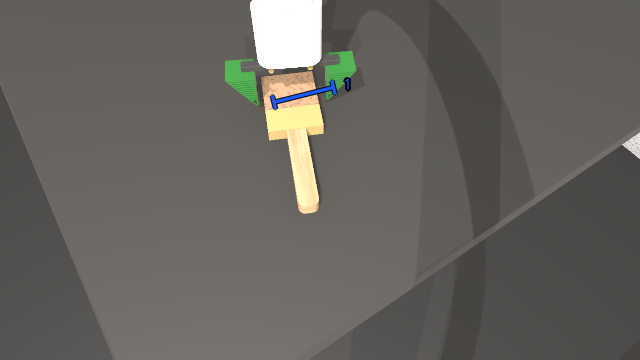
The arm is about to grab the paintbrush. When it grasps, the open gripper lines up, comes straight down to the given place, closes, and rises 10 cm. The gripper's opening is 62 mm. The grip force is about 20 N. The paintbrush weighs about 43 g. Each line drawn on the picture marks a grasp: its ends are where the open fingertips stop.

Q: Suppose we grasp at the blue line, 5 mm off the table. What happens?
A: A finger hits the paintbrush on the way in.
